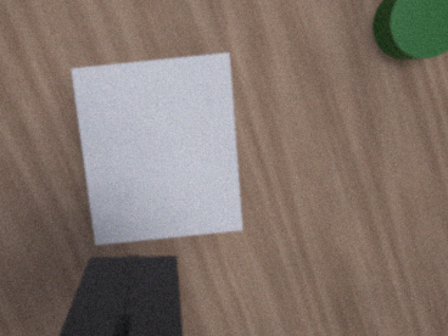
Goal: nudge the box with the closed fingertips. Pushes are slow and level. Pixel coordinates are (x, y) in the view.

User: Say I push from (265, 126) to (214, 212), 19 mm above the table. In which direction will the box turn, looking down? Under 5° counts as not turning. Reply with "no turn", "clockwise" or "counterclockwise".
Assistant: clockwise
